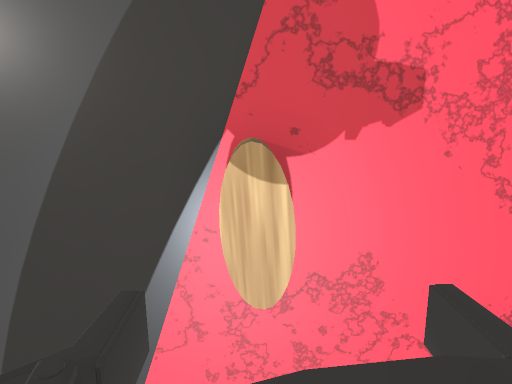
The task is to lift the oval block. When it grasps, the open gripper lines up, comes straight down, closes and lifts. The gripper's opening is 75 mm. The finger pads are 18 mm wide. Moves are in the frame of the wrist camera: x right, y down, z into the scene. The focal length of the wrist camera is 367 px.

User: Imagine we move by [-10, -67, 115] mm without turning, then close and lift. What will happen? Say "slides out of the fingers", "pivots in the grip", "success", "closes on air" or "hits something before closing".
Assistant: slides out of the fingers

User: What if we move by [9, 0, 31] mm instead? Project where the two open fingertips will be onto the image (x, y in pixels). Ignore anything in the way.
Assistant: [197, 289] and [409, 285]

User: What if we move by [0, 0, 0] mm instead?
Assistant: [146, 320] and [424, 314]

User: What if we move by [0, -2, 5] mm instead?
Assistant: [153, 308] and [417, 302]

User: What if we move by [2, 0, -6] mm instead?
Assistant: [149, 329] and [447, 322]

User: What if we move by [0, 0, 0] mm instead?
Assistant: [147, 320] and [425, 314]
